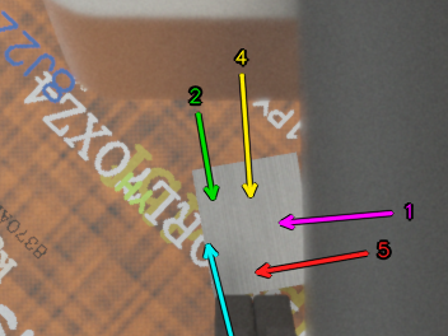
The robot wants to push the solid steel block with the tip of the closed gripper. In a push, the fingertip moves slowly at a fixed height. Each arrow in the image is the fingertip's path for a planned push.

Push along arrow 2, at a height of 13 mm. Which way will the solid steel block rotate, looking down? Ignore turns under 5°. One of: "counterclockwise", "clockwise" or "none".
counterclockwise

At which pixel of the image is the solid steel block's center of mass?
[253, 224]

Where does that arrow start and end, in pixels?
From [198, 114] to [212, 197]
